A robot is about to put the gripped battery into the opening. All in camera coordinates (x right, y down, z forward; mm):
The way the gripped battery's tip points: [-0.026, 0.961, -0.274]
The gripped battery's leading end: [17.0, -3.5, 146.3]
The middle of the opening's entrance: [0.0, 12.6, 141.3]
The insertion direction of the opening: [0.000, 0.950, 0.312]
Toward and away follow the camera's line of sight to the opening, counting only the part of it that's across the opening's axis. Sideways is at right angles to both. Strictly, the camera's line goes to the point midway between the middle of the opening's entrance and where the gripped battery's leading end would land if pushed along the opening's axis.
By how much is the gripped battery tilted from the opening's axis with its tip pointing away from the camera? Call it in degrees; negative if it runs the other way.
-34
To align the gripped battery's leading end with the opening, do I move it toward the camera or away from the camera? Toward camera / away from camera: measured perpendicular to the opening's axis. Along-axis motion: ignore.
Toward
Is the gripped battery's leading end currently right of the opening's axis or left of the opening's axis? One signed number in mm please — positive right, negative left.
16.4
